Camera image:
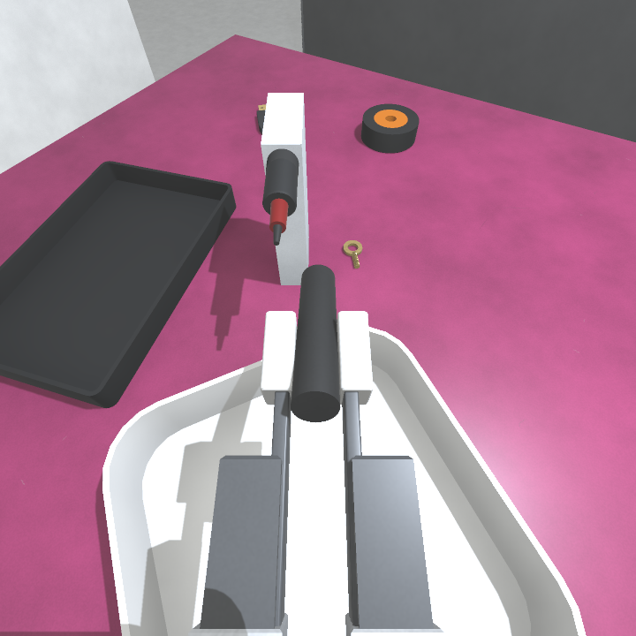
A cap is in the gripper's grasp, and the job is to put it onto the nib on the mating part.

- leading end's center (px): x=318, y=278
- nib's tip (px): x=276, y=243
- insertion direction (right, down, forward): [0.00, -0.84, 0.54]
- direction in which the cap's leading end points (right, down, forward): [0.02, -0.64, 0.77]
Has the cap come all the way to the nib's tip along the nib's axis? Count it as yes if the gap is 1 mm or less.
no
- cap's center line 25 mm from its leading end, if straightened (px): x=318, y=342
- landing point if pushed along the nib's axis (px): x=318, y=230
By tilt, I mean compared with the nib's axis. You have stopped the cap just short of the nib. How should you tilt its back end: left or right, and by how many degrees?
Right, 2°
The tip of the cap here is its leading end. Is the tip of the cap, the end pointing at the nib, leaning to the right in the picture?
Yes
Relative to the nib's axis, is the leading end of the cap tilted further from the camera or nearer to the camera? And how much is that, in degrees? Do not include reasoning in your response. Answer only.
18 deg further
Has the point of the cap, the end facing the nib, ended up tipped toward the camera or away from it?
Away from it
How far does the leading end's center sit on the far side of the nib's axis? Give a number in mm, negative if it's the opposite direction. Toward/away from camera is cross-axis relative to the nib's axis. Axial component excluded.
-8.1
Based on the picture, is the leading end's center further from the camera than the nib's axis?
no
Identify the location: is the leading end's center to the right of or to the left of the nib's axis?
right
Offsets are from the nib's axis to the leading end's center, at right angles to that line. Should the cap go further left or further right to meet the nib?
left
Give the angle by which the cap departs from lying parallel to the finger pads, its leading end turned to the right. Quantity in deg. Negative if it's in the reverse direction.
1
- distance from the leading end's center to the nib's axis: 17.7 mm
